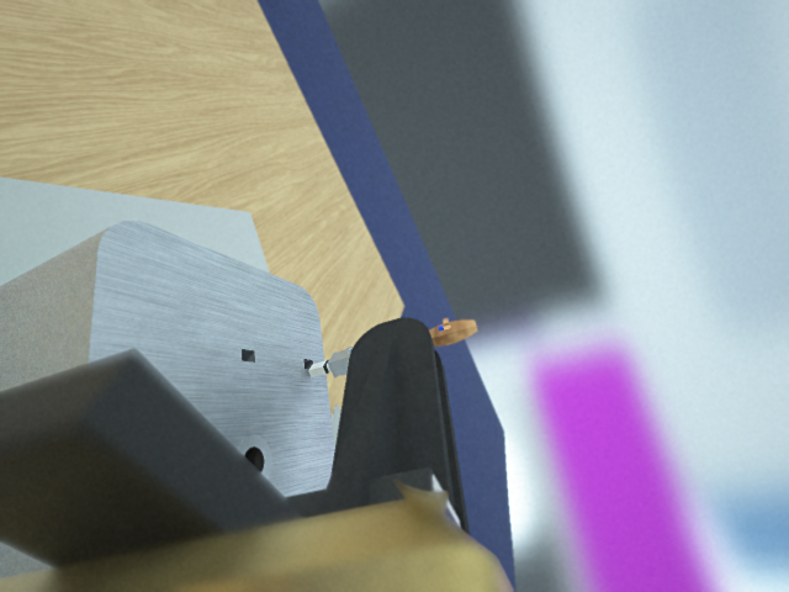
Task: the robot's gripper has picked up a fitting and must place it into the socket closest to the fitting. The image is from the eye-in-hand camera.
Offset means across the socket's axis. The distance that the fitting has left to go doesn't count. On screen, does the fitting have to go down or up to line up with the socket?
Up
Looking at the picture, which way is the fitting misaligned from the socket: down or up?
Down
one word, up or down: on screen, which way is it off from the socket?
down
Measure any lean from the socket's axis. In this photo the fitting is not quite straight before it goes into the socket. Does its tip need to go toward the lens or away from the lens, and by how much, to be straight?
Away from the lens, 9°
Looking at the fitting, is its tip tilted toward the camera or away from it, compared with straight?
toward
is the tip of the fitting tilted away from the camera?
no
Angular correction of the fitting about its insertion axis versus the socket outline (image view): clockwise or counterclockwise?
clockwise
